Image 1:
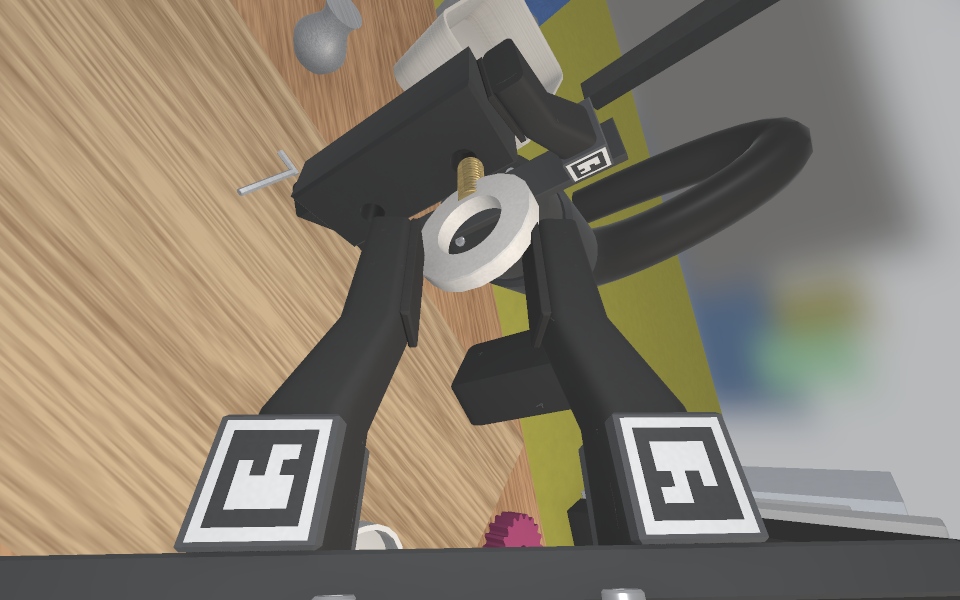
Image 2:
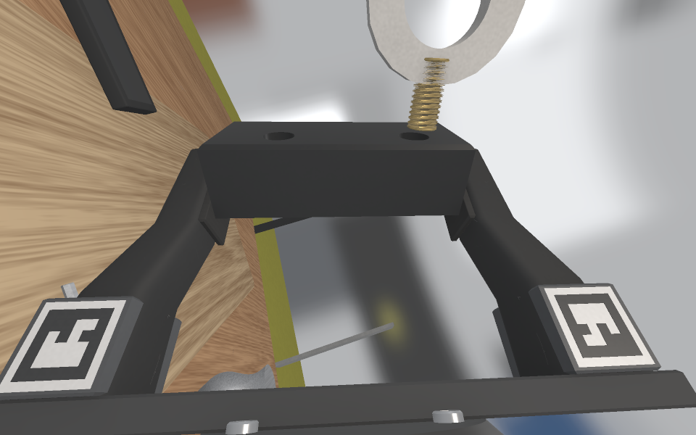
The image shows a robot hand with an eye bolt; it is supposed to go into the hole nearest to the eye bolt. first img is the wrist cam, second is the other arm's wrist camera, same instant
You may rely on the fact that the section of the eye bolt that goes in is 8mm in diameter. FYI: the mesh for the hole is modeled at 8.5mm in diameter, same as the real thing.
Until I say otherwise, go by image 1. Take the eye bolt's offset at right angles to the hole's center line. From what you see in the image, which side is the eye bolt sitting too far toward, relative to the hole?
The right
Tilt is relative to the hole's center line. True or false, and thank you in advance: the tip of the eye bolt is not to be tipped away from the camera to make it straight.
True
